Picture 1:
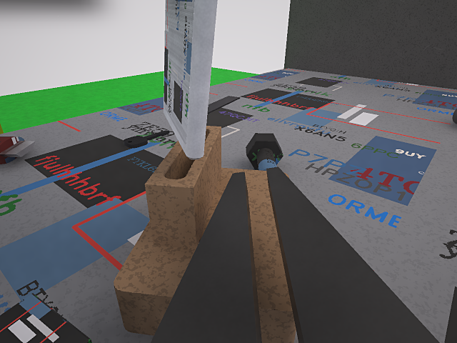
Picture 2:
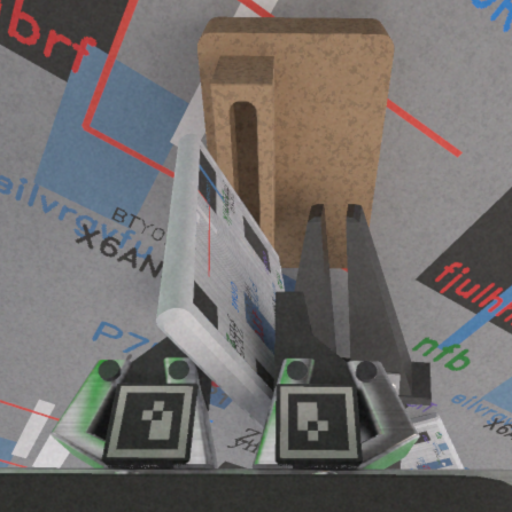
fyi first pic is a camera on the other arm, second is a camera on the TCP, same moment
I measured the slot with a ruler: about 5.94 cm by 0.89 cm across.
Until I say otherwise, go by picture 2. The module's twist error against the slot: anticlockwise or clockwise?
The twist error is anticlockwise.

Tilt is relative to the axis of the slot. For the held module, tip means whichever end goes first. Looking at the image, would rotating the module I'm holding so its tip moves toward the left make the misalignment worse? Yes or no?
Yes

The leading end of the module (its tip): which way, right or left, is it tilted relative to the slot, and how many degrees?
Left, 6.1°

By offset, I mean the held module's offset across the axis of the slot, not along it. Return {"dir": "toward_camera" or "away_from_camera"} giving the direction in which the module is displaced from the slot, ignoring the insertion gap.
{"dir": "away_from_camera"}

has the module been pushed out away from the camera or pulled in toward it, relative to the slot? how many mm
pushed out away from the camera, 2.9 mm

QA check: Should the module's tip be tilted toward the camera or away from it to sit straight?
The tip should be tilted 1.6° toward the camera.

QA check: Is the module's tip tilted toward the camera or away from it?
The tip is tilted 1.6° away from the camera.

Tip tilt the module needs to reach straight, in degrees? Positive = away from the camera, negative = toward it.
-1.6°

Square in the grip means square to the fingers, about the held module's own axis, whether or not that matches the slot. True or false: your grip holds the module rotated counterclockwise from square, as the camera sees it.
True

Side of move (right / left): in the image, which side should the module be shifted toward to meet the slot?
Right

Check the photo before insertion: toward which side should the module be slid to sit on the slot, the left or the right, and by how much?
The right, 3.6 mm
